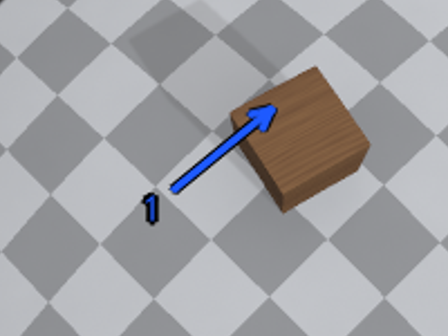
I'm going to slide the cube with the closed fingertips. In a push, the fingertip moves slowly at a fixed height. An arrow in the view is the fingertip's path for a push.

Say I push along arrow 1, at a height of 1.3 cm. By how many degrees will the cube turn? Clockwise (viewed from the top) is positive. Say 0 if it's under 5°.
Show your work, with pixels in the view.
The push goes from (174, 189) to (271, 109).
In the view, it goes mostly right.
The center of mass is at (298, 142).
The push's line passes above the center of mass.
Pushing right, above the center of mass, turns it clockwise.
Answer: 50
